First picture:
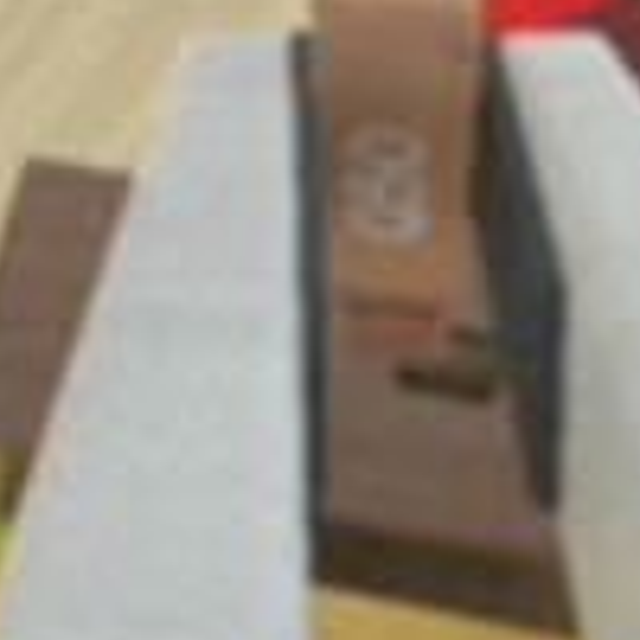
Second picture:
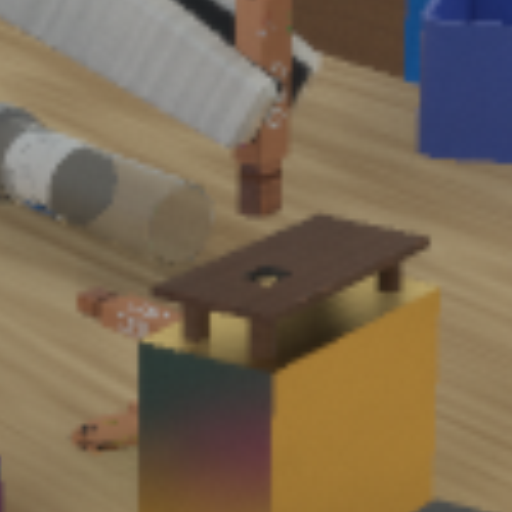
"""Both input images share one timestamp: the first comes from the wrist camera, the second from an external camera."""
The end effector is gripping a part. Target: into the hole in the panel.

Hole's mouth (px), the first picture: (448, 360)
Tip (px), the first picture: (394, 332)
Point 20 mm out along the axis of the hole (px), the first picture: (461, 205)
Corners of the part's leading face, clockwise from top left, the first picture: (348, 292), (448, 306), (442, 373), (339, 358)
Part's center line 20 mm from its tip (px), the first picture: (395, 164)
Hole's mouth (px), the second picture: (266, 274)
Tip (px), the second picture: (259, 212)
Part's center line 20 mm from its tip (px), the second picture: (261, 102)
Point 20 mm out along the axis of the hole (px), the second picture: (268, 165)
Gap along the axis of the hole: 10 mm
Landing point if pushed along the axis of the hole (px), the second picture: (258, 265)
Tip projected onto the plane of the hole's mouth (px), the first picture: (390, 403)

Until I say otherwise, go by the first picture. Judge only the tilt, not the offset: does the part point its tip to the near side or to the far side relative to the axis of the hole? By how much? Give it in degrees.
0°

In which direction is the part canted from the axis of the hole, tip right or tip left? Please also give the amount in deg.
1° right

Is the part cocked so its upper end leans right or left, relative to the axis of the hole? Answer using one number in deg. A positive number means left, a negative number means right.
1

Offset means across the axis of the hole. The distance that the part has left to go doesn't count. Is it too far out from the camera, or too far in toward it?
Too far in toward the camera, 4 mm.

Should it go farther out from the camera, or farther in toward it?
Farther out from the camera, 4 mm.

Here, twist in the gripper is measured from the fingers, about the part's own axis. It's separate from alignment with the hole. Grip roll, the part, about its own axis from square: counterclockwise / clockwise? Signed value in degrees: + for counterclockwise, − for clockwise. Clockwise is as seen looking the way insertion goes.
-9

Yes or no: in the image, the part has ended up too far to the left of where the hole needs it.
Yes

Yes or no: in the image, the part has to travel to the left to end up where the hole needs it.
No

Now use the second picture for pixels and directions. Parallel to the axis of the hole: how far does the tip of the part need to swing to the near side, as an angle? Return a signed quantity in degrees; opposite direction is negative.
-1
